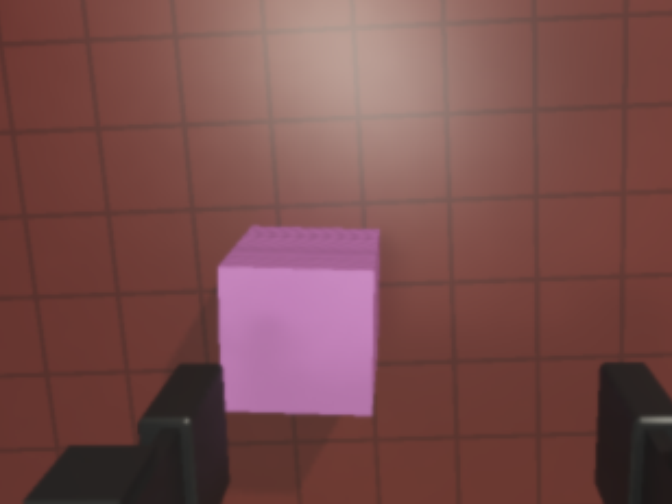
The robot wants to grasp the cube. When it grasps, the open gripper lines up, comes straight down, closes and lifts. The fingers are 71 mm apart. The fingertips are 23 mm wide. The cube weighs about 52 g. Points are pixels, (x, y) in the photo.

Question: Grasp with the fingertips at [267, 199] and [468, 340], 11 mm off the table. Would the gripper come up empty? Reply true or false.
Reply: true
